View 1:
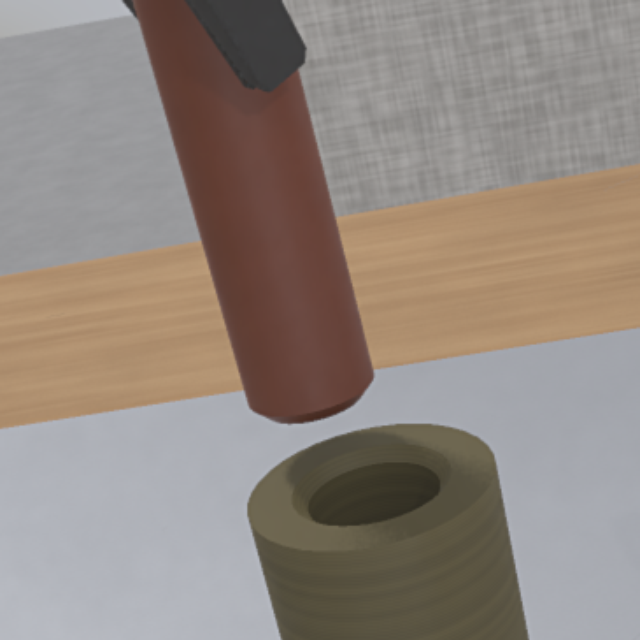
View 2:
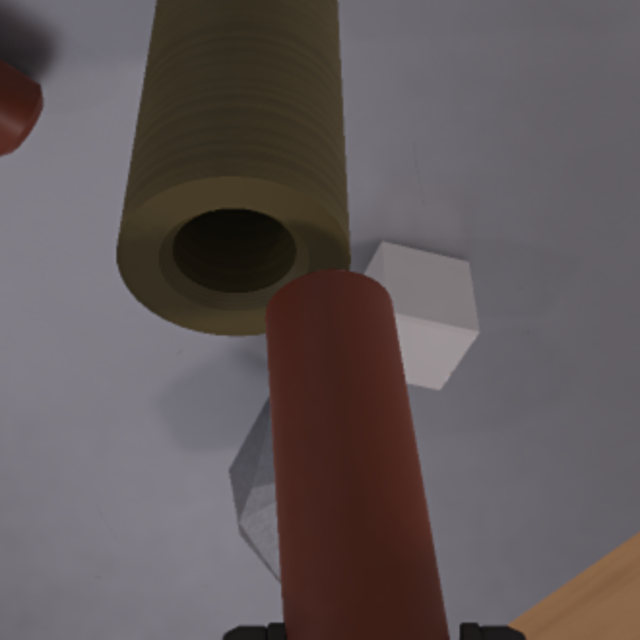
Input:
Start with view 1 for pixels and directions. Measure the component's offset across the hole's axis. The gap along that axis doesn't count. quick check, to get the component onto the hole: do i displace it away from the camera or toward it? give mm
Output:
toward the camera, 11.5 mm
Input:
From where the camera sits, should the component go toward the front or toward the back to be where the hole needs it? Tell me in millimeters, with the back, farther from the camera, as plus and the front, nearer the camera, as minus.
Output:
-11.5 mm
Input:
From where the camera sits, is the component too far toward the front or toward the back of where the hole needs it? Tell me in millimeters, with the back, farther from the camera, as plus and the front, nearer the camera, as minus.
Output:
+11.5 mm
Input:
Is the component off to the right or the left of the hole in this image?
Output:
The left
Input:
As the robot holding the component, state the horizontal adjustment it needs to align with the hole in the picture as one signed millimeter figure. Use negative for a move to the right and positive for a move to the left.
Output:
-4.5 mm
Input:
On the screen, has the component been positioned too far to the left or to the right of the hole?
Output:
It has been positioned too far to the left.
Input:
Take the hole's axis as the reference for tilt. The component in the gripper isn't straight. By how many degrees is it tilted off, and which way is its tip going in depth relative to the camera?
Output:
4°, tip toward the camera
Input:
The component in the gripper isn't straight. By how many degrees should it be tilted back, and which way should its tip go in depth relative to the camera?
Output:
4°, tip away from the camera
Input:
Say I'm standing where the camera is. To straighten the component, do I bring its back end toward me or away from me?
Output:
Toward
